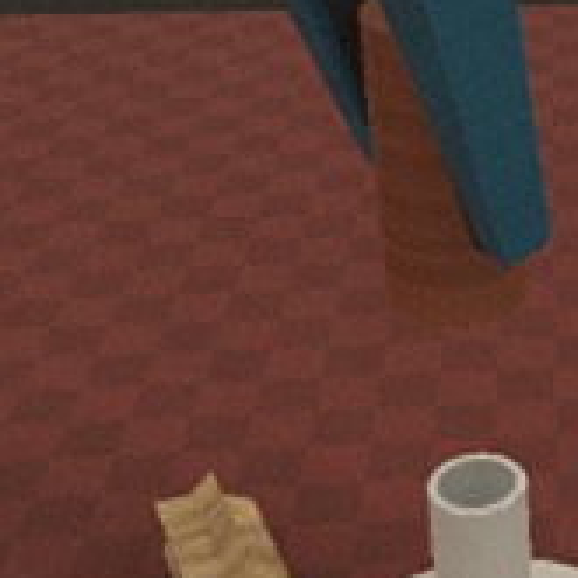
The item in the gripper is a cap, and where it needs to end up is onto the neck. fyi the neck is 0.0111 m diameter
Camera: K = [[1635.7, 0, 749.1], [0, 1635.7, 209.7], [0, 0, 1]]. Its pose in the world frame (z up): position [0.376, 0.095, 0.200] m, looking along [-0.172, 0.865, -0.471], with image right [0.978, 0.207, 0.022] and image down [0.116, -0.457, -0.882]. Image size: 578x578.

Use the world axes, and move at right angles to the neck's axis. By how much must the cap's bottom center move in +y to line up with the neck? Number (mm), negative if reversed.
0
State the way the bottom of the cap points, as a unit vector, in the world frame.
[0.00, 0.00, -1.00]
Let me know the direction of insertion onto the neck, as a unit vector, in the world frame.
[0.00, 0.00, -1.00]
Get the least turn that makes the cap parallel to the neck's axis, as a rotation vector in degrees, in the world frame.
[0, 0, 0]
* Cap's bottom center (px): (458, 291)
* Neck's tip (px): (477, 482)
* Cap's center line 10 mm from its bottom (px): (452, 208)
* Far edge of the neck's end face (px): (474, 453)
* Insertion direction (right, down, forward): [-0.02, 0.88, 0.47]
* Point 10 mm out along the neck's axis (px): (471, 410)
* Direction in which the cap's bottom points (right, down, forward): [-0.02, 0.88, 0.47]
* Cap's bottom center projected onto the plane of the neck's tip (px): (472, 484)
